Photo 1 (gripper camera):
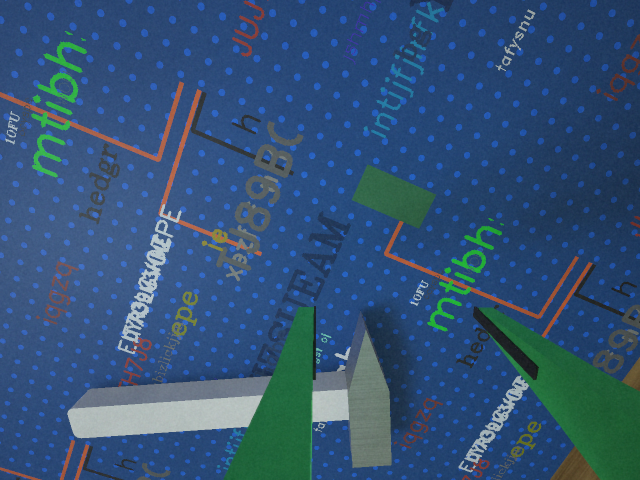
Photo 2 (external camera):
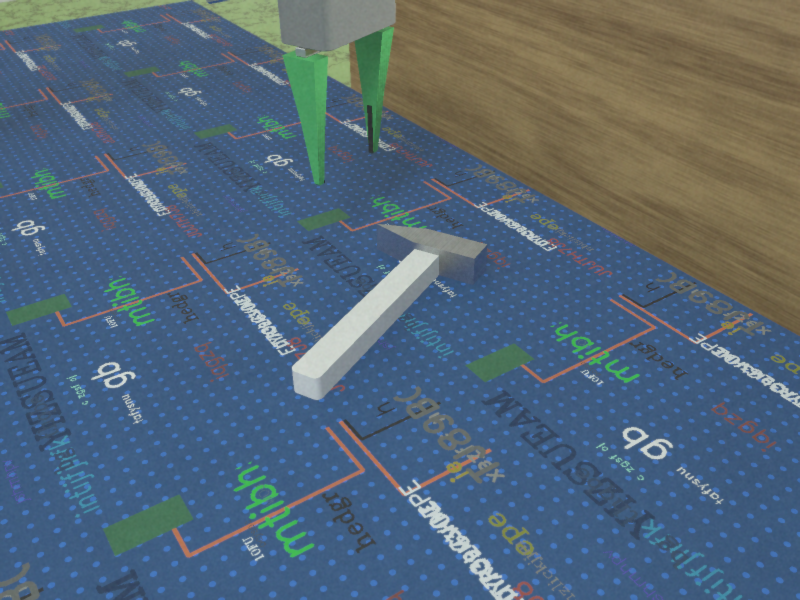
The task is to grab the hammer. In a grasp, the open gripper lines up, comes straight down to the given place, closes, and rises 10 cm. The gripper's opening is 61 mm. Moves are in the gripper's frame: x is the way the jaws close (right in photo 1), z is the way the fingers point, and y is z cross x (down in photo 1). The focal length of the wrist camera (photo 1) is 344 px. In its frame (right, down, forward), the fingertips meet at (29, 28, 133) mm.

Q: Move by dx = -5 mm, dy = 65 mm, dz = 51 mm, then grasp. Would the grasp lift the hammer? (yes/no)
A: yes

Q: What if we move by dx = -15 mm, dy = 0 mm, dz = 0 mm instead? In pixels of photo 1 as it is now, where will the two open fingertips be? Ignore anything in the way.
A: (277, 310) and (434, 311)

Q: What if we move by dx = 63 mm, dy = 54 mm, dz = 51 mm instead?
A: (426, 358) and (532, 358)

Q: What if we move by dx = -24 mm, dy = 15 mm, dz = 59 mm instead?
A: (273, 288) and (381, 289)

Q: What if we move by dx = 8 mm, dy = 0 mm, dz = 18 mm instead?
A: (333, 292) and (472, 292)
